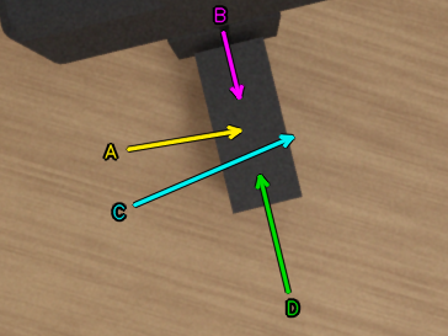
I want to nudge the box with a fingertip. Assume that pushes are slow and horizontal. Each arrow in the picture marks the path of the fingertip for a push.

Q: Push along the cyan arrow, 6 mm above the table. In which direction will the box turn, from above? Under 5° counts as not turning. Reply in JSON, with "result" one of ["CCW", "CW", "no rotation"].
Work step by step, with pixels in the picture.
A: The push goes from (135, 204) to (292, 137).
In the picture, it goes mostly right.
The center of mass is at (248, 130).
The push's line passes below the center of mass.
Pushing right, below the center of mass, turns it counterclockwise.
Answer: {"result": "CCW"}
